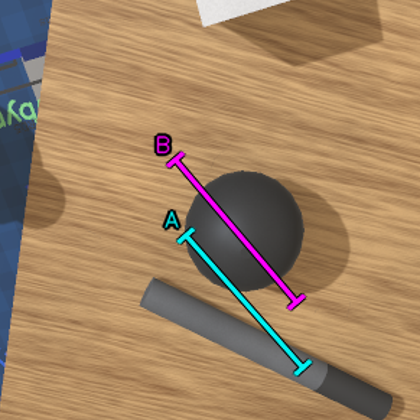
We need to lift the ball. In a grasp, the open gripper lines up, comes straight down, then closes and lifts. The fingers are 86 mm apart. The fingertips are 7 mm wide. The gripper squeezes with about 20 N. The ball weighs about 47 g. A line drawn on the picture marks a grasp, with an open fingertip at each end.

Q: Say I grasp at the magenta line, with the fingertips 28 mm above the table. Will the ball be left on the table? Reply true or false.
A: false
